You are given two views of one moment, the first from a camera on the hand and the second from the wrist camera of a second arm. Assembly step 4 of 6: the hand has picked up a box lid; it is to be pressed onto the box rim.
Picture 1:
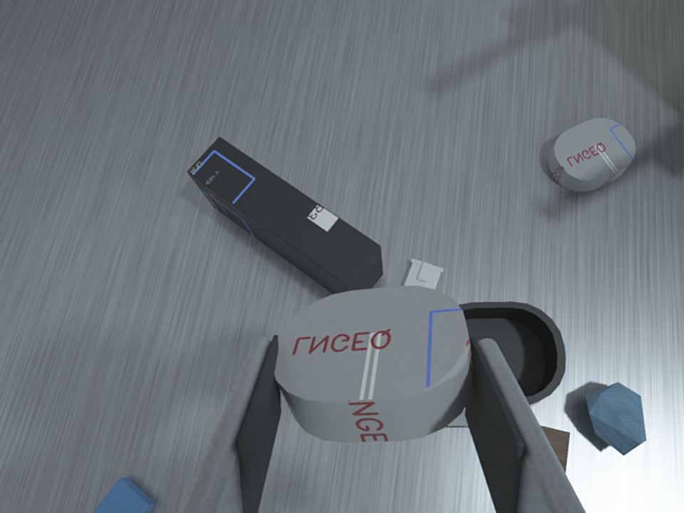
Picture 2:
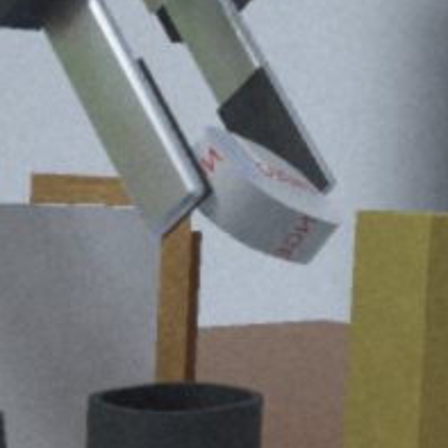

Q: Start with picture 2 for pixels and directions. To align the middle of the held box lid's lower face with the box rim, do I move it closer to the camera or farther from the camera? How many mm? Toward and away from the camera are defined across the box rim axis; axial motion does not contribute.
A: Closer, 32.6 mm
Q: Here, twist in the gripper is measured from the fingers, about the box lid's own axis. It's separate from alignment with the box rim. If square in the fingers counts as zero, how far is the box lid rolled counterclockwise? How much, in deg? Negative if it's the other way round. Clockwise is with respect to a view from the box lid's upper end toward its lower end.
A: -8
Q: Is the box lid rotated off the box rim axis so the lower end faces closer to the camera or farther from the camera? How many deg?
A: Farther, 17°
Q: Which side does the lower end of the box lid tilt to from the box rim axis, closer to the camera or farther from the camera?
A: Farther
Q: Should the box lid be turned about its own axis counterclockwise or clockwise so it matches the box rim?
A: Counterclockwise
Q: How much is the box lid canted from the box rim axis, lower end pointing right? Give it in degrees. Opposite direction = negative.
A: -33
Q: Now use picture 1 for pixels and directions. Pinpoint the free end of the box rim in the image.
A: (497,351)
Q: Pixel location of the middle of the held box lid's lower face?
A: (380,379)
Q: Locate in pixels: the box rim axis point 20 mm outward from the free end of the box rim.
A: (510,337)
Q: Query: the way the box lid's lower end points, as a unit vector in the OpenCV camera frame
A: [0.25, 0.80, 0.55]
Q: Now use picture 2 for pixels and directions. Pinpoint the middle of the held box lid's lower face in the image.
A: (243,217)
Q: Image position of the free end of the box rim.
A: (177,396)
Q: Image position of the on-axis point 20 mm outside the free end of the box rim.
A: (181,302)
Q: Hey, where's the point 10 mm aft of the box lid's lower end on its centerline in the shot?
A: (267,184)
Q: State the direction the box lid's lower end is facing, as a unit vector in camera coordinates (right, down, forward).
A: [-0.60, 0.76, 0.23]
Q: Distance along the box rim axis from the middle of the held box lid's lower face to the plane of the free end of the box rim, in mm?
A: 37.7 mm
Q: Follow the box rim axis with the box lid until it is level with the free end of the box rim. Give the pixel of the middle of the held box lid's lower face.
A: (235,372)
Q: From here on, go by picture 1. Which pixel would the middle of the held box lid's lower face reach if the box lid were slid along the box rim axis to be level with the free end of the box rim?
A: (384,396)
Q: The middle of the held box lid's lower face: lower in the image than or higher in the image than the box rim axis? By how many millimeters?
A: Lower, 12.4 mm
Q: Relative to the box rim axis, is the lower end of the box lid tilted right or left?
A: Right
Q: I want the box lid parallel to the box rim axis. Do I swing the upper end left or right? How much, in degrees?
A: Right, 10°
